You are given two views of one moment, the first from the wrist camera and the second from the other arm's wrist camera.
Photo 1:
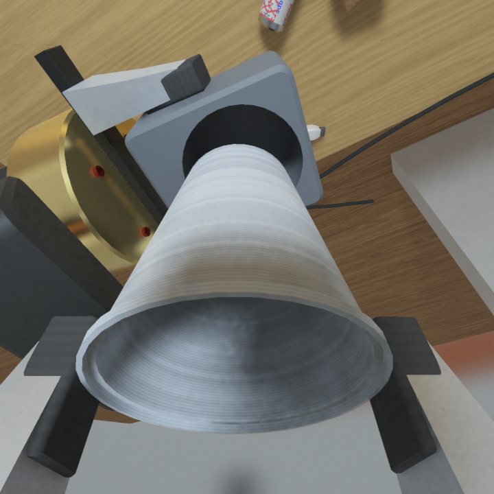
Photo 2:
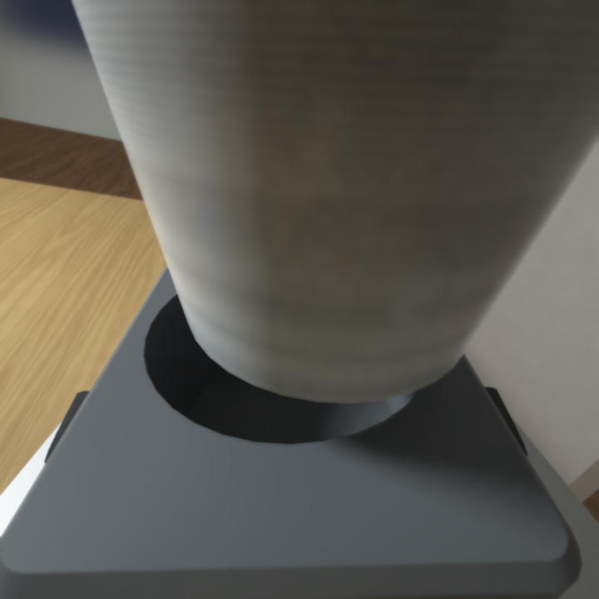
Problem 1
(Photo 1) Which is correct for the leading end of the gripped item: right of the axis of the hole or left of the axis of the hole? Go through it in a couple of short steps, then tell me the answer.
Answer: Tip at (238, 194), hole at (243, 168)
Gap along the axis ≈ 8.3 mm
Pushed straight in, it lands at (238, 184)
Its miss has a component of 5.3 px left
Scale that way ≈ 2.58 px/mm
Offset = 5.3 / 2.58 = 2.1 mm
Answer: Left
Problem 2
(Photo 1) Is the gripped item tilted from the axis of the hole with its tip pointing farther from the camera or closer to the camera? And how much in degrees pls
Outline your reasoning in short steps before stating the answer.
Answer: If it were straight, the gripped item would be seen about 30° from end-on
It's seen about 32° from end-on
Its tail end leans 32 - 30 = 2° farther from the camera, so its tip points closer to the camera
Answer: 2 degrees closer
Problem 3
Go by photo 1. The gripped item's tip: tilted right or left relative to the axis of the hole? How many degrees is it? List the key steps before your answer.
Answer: Tip at (238, 194)
50 mm back along its center line: (237, 304)
If it were straight, that would be at (242, 299)
The difference has a component of 4.9 px left
At about 4.08 px/mm, that's 4.9 / 4.08 = 1.2 mm
Its tail end leans asin(1.2 / 50) = 1° that way, so its tip points right
Answer: 1 degree right
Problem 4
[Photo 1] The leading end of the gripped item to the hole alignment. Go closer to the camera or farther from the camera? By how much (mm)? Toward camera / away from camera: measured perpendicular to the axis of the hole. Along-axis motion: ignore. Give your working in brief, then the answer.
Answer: Photo 1: tip at (238, 194), hole at (243, 168)
Photo 2: tip at (326, 293), hole at (289, 322)
Let g be the gap along the axis, d the offset away from photo 1's camera, and s the offset to the right in photo 1
s ≈ -2.1 mm
In photo 1 it looks 9.3 mm out along the axis: 0.43 g + 0.9 d + 0.02 s = 9.3
In photo 2 it looks 4.2 mm out along the axis: 0.8 g - 0.21 d + 0.57 s = 4.2
Solving: g = 8.4 mm, d = 6.4 mm
Answer: 6.4 mm closer
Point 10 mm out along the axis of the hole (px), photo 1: (243, 181)
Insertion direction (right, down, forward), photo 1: [-0.04, -0.65, 0.76]
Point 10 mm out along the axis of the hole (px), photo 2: (289, 269)
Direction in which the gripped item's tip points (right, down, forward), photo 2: [-0.04, 0.82, 0.58]
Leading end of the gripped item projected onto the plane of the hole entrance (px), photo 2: (323, 338)
